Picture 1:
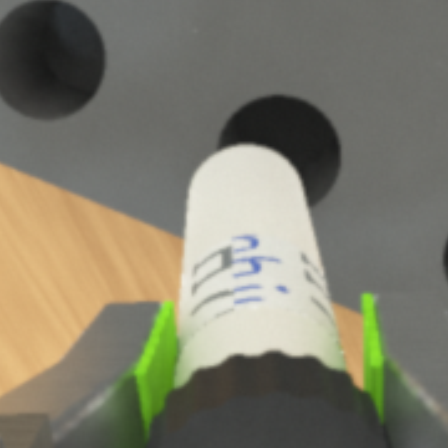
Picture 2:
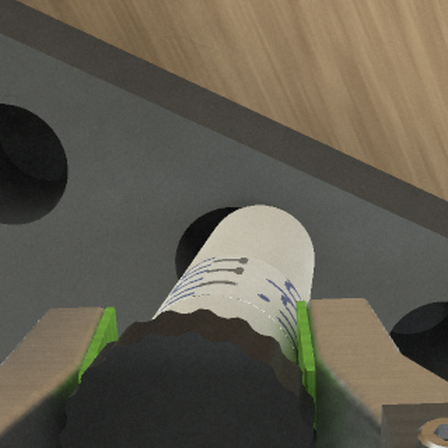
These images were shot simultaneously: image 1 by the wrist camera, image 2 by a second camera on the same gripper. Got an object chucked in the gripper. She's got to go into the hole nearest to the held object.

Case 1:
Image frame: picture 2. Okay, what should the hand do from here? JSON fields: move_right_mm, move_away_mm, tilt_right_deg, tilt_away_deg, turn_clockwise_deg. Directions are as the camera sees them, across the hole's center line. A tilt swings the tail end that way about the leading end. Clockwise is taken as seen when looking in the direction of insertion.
{"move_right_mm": -5.7, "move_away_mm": 5.4, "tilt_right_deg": 6, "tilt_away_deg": 5, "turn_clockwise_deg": 0}
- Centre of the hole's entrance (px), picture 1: [278, 156]
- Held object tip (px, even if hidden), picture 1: [245, 198]
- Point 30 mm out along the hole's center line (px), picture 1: [271, 196]
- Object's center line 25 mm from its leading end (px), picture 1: [250, 252]
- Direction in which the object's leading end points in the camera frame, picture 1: [-0.08, -0.51, 0.86]
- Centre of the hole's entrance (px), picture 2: [233, 263]
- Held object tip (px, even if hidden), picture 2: [260, 258]
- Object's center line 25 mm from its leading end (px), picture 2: [247, 292]
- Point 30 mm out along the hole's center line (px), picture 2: [229, 318]
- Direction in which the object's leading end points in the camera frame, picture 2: [0.12, -0.34, 0.93]
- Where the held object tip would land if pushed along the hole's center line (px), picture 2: [260, 239]
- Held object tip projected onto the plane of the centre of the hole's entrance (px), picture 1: [250, 182]
